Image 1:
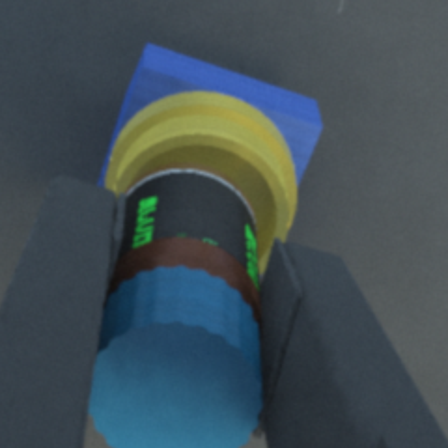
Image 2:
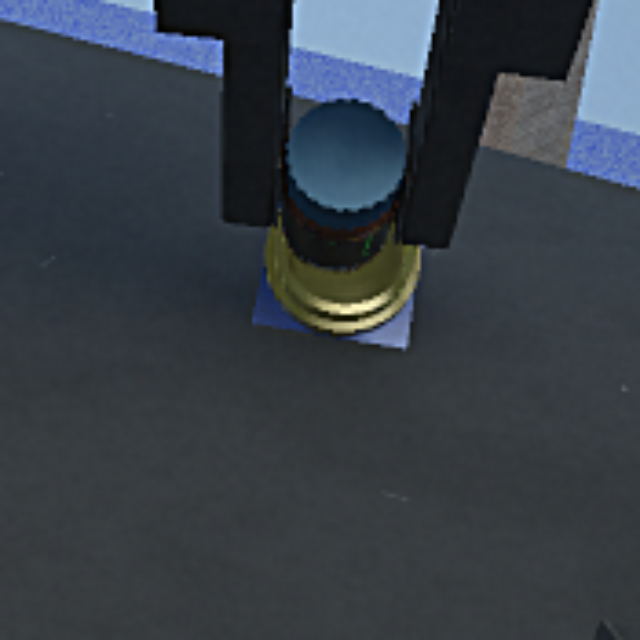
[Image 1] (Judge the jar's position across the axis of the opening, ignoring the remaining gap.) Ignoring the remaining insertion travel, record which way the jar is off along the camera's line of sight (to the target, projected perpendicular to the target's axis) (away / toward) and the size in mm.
Toward, 3.0 mm
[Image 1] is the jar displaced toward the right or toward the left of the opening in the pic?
toward the left
